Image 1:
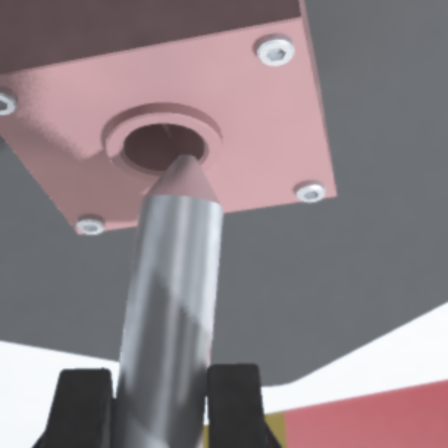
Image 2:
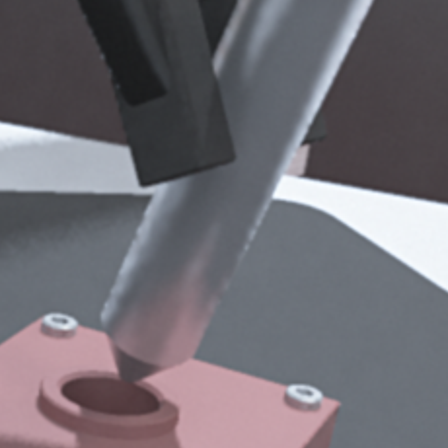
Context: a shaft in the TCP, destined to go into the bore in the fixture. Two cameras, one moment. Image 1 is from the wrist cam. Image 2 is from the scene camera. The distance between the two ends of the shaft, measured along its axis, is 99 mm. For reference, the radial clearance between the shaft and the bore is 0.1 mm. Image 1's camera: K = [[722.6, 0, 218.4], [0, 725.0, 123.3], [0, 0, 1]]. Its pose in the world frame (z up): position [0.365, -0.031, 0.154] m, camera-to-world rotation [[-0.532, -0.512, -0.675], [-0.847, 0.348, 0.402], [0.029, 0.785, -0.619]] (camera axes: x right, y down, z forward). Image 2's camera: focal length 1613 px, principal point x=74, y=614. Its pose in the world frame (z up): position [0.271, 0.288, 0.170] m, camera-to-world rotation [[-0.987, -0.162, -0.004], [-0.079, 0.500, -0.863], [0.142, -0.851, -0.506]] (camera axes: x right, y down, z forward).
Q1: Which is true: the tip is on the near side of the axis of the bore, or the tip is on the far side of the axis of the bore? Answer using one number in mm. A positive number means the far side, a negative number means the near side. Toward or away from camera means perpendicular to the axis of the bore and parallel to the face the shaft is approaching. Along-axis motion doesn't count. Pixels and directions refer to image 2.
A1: 4.1
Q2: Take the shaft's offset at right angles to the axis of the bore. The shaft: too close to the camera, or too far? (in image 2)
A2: Too far
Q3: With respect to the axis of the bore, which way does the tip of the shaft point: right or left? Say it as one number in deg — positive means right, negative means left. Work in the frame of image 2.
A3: -12
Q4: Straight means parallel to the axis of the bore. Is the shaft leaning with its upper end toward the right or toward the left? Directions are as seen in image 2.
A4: Its upper end is leaning toward the right.
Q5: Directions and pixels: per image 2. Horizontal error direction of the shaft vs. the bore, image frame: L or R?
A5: R
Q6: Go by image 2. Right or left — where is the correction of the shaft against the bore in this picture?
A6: Left
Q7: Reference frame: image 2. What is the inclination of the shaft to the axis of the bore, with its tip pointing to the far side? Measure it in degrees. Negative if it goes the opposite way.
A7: 16
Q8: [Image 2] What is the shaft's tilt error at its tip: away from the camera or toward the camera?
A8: The tip is off by 16° away from the camera.
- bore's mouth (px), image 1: x=164, y=151
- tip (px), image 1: x=187, y=157
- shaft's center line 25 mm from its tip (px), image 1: x=173, y=283
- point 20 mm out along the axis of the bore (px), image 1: x=162, y=238
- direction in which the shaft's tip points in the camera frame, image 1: [0.09, -0.94, 0.33]
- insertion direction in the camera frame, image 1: [-0.03, -0.79, 0.62]
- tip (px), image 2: x=128, y=375
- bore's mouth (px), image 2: x=111, y=392
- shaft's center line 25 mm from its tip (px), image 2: x=183, y=258
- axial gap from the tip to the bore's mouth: 1.8 mm
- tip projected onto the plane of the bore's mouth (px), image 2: x=126, y=385
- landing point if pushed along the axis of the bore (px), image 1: x=187, y=150
